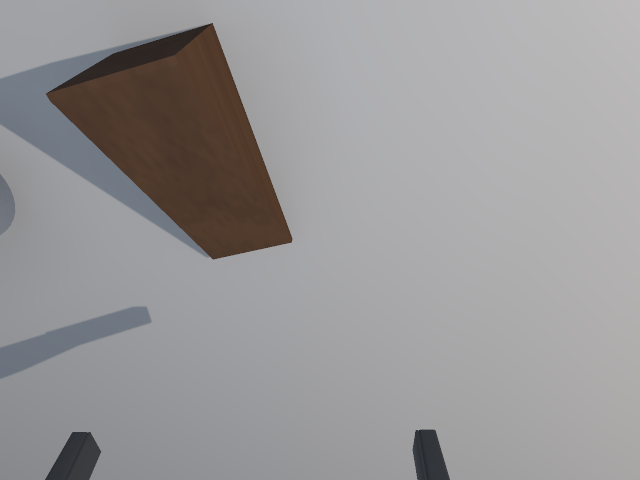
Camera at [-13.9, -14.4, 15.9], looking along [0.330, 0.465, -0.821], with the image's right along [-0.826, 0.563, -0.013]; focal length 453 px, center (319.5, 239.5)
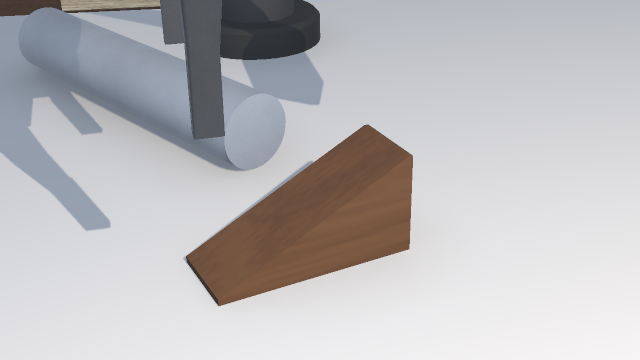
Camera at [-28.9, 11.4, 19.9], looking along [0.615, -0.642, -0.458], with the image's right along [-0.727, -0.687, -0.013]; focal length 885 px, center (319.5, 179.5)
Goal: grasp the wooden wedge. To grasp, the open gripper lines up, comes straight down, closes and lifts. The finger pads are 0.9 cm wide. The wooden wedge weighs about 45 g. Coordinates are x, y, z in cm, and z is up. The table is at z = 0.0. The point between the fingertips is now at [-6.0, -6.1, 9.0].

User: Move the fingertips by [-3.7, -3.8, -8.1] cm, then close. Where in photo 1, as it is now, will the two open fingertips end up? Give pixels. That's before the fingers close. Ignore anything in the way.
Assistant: [177, 140] and [422, 133]

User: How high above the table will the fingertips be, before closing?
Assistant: 1.0 cm

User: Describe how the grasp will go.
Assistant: A finger hits the wooden wedge on the way in.
